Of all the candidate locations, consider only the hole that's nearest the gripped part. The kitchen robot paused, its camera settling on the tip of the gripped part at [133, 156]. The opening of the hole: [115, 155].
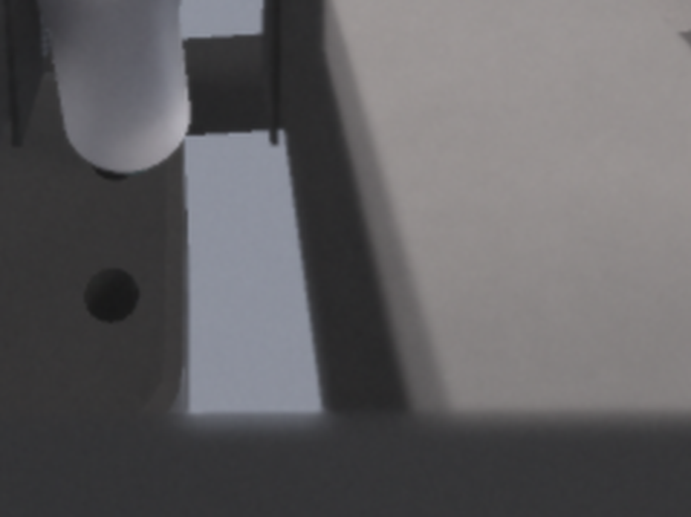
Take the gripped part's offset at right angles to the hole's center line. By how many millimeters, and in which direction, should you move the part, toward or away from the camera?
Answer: 3.8 mm away from the camera
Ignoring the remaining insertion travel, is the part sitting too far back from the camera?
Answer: No.
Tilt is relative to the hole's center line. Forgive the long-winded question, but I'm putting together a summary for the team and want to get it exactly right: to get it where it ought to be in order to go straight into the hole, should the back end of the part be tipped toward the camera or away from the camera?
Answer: Toward
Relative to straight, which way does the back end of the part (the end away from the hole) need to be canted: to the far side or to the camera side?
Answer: Camera side
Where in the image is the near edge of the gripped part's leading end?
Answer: [135, 174]
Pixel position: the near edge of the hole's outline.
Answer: [119, 179]
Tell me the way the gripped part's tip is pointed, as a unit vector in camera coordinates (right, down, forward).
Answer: [0.01, 0.56, 0.83]
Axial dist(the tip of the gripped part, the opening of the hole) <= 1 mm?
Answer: No
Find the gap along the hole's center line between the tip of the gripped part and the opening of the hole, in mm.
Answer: 7.9 mm
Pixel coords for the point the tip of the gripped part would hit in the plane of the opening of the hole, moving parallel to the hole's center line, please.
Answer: [136, 181]
